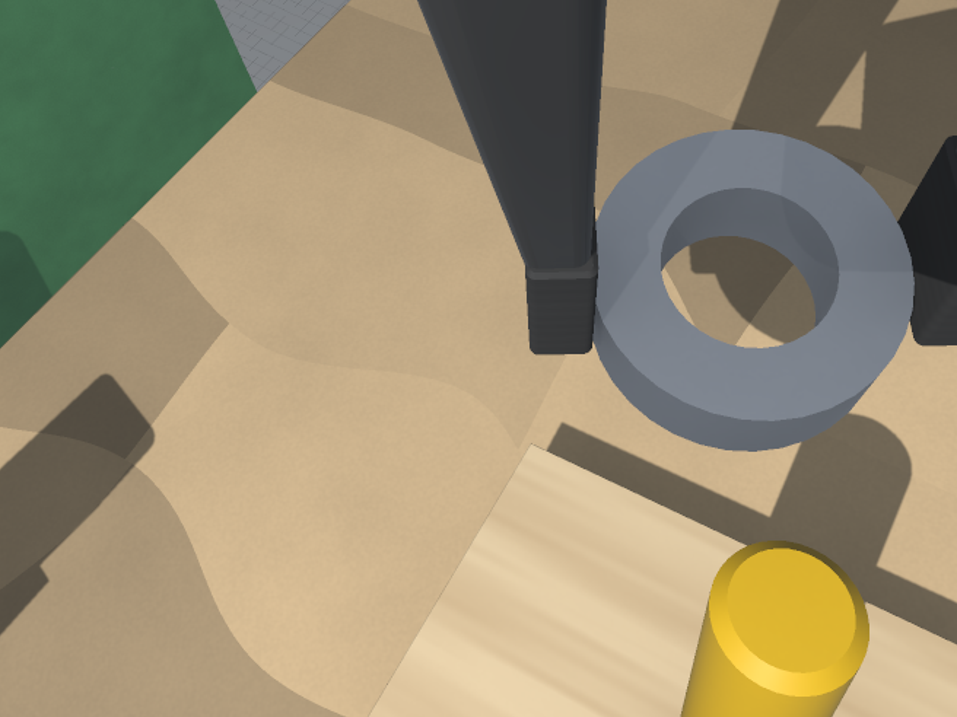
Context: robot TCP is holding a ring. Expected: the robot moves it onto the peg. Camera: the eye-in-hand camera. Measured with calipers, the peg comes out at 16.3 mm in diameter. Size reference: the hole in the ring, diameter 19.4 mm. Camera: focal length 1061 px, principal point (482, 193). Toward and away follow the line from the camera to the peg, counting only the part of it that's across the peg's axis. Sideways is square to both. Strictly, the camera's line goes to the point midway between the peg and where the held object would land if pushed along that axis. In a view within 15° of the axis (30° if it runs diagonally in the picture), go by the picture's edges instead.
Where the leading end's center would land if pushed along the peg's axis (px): (728, 334)
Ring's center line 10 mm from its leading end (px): (745, 274)

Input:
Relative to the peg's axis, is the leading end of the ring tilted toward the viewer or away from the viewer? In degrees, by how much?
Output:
14.2° away

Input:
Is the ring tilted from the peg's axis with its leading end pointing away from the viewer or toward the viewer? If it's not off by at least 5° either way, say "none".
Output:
Away
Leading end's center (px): (733, 307)

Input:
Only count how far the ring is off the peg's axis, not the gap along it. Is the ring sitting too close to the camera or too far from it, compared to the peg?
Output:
Too far

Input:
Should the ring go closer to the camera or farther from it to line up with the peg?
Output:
Closer
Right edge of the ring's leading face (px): (880, 353)

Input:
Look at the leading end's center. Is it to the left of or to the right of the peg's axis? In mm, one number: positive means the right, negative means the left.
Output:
-13.9

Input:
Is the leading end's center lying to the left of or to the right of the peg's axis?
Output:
Left
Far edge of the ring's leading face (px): (770, 187)
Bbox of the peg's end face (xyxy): [727, 548, 855, 672]
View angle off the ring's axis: 23.5°

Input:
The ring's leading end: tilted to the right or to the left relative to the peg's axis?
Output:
Left

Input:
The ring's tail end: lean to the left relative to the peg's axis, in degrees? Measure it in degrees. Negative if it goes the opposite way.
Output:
-4.8
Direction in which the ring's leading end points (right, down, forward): [0.07, 0.47, 0.88]
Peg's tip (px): (790, 608)
